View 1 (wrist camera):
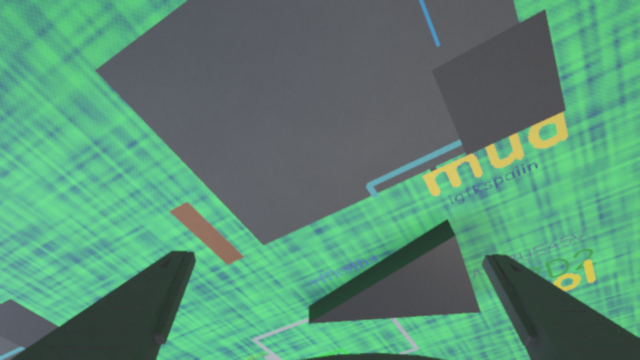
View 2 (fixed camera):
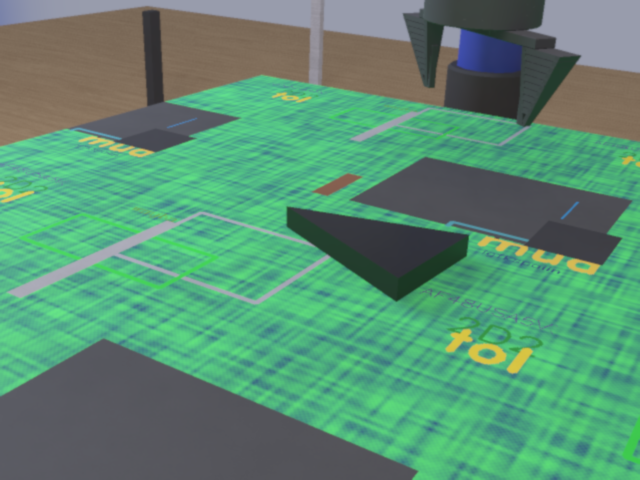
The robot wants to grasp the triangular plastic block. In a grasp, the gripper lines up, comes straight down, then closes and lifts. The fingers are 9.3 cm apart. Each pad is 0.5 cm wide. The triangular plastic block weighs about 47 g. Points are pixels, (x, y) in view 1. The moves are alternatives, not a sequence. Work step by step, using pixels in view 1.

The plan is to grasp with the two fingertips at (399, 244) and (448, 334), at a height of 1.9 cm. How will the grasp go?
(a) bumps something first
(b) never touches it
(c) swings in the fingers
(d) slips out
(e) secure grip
Way in: clear.
Between the pads: nothing. They close 0.5 cm short of it.
Answer: b

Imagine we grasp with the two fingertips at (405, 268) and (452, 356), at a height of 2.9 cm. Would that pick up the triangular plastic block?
Way in: clear.
Between the pads: nothing. They close 1.6 cm short of it.
Answer: No.
